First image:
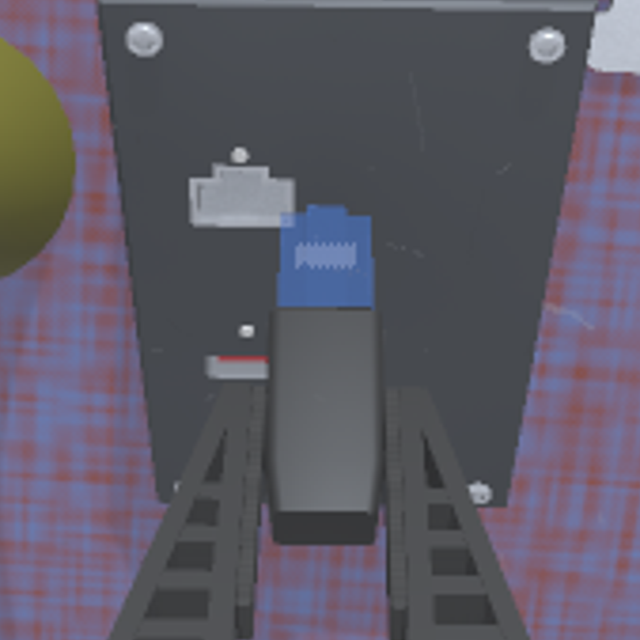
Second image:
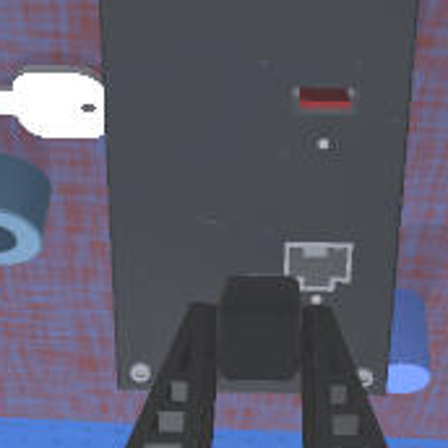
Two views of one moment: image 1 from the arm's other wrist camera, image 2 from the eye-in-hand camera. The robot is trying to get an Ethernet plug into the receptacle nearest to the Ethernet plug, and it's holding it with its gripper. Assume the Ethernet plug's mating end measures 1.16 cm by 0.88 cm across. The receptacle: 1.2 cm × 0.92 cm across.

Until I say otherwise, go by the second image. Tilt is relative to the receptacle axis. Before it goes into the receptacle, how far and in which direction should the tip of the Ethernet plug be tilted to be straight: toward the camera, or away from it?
14° toward the camera

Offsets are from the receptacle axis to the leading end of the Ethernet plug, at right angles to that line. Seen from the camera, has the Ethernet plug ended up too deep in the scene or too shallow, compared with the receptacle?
Too deep

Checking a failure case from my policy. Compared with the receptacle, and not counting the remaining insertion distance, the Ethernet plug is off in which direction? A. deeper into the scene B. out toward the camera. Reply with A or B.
A

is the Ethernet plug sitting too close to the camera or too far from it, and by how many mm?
too far from the camera, 2 mm

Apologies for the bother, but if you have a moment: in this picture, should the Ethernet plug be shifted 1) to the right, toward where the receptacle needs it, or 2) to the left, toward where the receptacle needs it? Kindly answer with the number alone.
1

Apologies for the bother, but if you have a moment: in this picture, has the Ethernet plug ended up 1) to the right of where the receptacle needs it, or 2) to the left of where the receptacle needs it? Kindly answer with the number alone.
2
